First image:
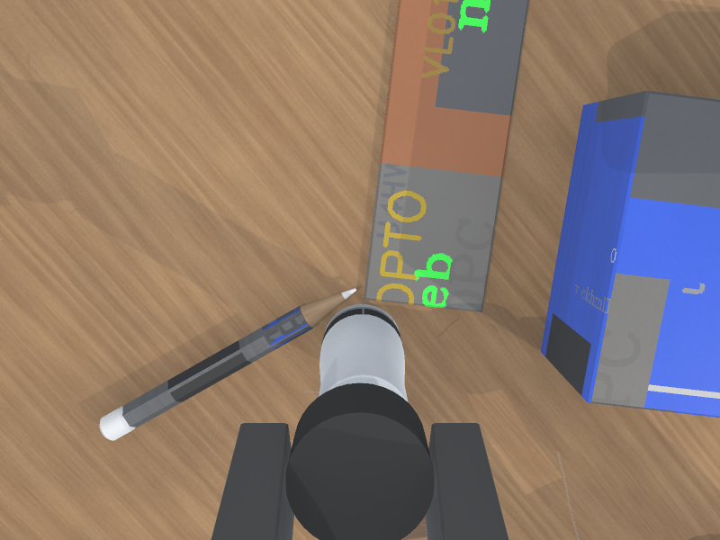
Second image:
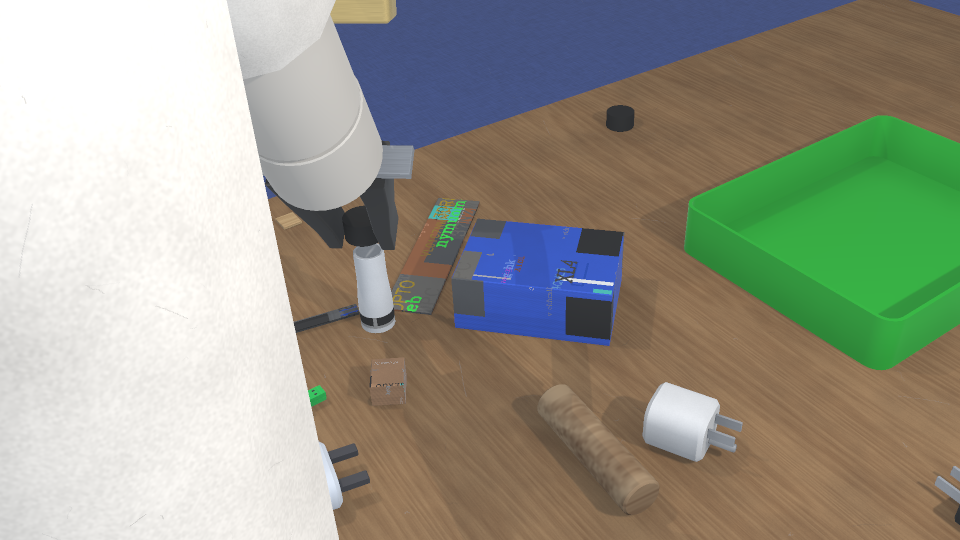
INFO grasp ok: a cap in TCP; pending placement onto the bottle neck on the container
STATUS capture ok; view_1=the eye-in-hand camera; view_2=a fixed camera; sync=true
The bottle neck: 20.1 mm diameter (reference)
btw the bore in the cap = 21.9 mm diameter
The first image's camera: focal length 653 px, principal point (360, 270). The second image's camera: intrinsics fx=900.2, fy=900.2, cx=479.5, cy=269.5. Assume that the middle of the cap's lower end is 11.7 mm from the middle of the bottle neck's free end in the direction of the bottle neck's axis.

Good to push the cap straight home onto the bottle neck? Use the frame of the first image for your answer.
Yes. It's lined up and straight, so slide it straight on.
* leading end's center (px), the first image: (360, 445)
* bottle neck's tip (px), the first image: (363, 421)
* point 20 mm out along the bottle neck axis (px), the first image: (363, 465)
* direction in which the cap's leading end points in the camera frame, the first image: [0.00, -0.17, 0.99]
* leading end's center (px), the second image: (365, 235)
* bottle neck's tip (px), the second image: (368, 250)
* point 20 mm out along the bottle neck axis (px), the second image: (364, 224)
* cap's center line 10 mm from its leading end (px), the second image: (363, 222)
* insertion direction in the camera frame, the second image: [0.04, 0.81, 0.59]
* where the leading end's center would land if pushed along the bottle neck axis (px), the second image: (367, 250)
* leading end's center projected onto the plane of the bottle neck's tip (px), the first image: (360, 421)

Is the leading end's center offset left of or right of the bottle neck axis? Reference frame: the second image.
left

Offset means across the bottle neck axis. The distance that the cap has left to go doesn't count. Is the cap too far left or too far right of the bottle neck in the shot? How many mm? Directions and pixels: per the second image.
Left, 1 mm

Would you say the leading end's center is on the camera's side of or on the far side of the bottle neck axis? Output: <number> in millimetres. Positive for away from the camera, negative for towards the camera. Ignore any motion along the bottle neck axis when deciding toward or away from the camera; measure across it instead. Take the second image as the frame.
0

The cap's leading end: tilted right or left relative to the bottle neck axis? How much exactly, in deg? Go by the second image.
0°
